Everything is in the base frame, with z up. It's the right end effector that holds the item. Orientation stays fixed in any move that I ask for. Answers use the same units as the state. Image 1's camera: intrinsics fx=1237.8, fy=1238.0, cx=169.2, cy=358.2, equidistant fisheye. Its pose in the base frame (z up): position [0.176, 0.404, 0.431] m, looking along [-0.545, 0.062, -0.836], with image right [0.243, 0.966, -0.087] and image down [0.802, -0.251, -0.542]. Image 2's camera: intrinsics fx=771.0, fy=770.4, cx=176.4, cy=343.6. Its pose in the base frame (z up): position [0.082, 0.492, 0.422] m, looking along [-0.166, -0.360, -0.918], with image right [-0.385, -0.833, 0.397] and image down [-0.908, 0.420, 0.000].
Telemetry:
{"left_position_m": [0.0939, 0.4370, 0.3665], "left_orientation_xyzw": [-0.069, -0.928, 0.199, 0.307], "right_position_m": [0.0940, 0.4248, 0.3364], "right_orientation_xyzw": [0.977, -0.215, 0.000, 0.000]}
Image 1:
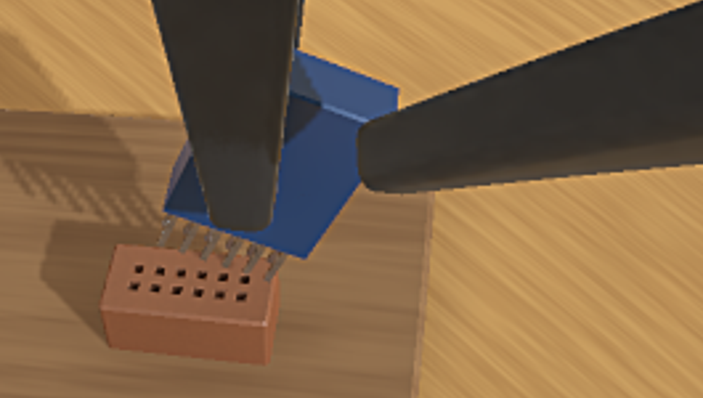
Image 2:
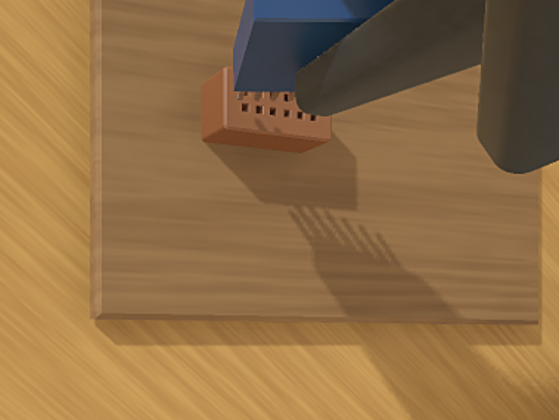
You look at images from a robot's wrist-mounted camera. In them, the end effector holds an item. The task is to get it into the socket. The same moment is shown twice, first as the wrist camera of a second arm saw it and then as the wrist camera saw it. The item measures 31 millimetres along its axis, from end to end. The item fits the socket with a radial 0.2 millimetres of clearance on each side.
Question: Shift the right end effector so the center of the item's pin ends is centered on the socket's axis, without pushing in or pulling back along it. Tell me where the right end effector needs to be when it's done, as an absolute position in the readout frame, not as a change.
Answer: [0.0925, 0.4216, 0.3364]
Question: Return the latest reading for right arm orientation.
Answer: [0.977, -0.215, 0.000, 0.000]
